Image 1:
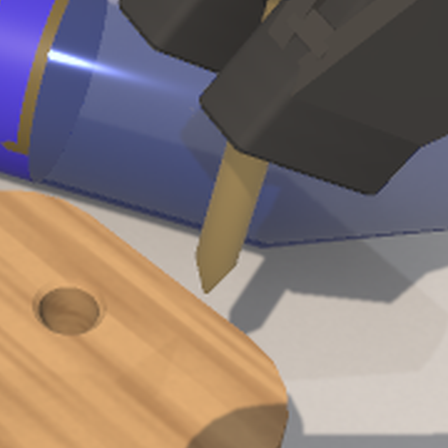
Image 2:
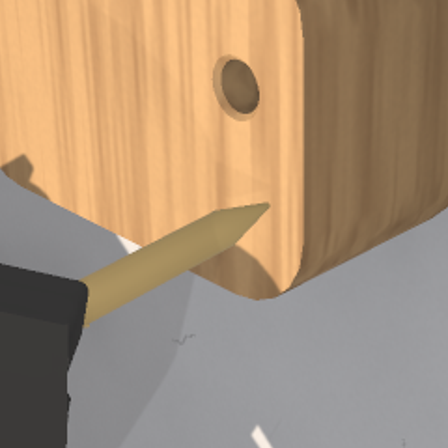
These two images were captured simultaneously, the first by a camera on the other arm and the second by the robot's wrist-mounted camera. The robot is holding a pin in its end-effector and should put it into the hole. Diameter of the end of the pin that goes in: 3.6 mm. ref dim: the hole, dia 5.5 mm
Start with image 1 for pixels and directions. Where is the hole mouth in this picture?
[69, 306]

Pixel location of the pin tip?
[206, 291]

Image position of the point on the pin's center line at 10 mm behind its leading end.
[225, 227]

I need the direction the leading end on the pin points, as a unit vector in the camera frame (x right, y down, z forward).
[0.03, 0.52, 0.85]

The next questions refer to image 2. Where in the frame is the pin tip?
[268, 204]

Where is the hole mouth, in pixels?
[235, 88]

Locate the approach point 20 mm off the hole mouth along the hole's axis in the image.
[58, 144]

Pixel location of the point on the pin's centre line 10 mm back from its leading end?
[183, 249]

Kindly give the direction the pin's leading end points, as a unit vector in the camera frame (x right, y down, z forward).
[0.66, -0.38, 0.65]

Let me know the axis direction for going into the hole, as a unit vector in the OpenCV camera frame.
[0.63, -0.29, 0.72]

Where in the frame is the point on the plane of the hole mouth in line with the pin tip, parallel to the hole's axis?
[294, 193]

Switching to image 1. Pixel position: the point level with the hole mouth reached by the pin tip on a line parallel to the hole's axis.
[201, 315]

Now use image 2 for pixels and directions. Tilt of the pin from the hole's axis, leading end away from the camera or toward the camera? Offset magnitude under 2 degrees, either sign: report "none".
toward

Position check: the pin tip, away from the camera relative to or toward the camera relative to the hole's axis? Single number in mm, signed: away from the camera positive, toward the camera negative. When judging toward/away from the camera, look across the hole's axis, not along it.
-2.6

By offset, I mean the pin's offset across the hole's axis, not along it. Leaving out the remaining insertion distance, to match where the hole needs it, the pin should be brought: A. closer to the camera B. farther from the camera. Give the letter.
B

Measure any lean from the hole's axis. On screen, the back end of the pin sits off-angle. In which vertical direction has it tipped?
Down

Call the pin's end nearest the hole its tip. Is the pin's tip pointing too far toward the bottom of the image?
No
